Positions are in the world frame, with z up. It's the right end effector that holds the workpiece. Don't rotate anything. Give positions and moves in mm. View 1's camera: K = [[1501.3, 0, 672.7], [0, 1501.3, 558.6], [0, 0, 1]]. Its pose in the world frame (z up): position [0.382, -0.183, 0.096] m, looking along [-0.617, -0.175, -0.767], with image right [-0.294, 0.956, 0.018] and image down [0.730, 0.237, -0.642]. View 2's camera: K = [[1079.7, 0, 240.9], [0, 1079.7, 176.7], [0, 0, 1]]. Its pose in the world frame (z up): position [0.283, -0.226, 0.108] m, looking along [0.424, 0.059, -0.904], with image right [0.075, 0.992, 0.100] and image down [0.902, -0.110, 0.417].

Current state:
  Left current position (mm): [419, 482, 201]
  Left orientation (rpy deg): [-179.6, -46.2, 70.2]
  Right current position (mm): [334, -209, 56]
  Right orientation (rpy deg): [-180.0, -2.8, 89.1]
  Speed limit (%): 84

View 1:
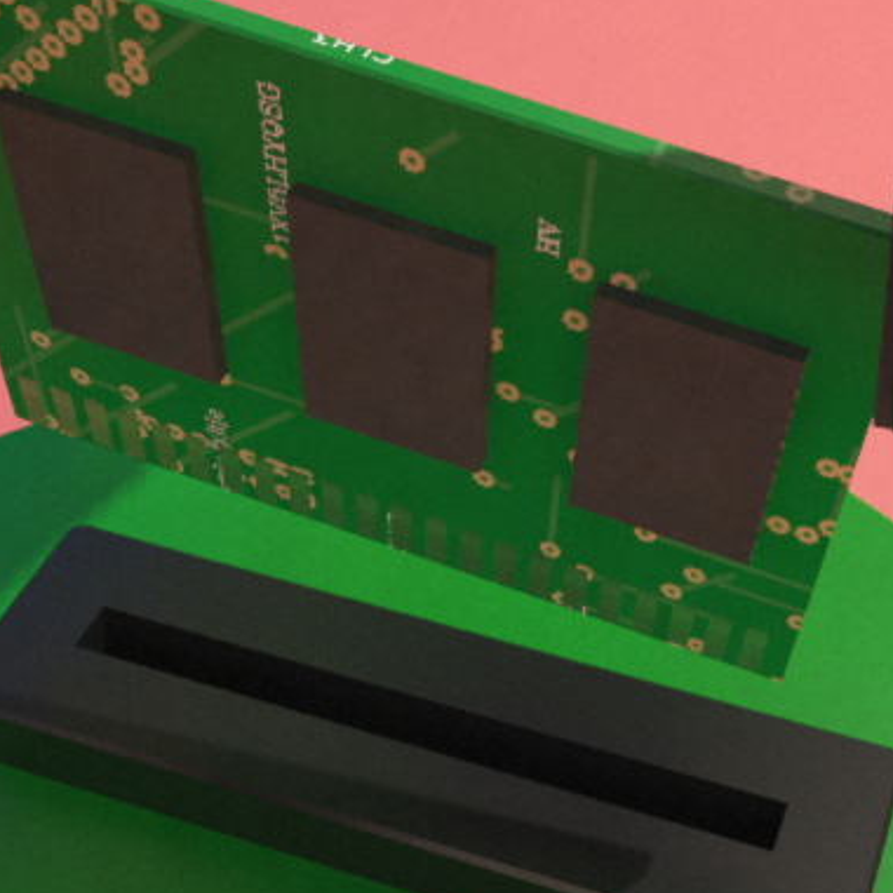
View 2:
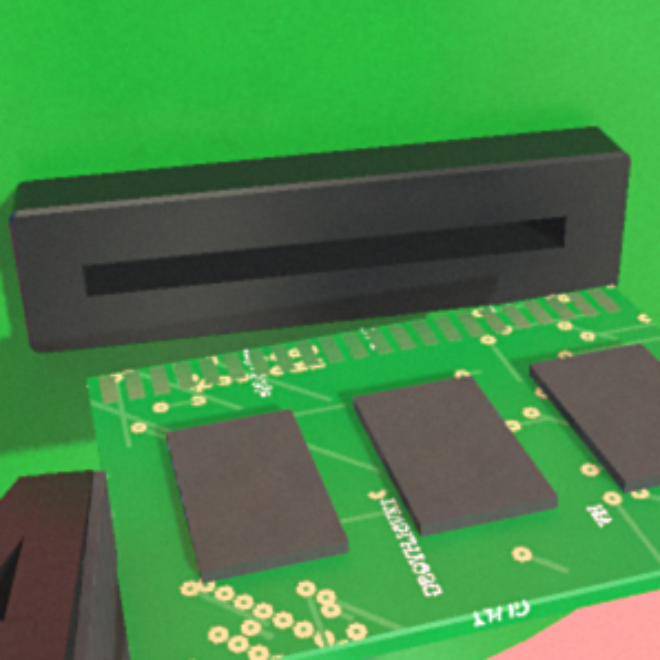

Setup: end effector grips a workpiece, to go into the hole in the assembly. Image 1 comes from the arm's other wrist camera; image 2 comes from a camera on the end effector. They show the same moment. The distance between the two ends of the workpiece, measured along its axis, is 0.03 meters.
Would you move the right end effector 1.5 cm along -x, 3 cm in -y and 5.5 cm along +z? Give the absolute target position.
[319, -239, 111]
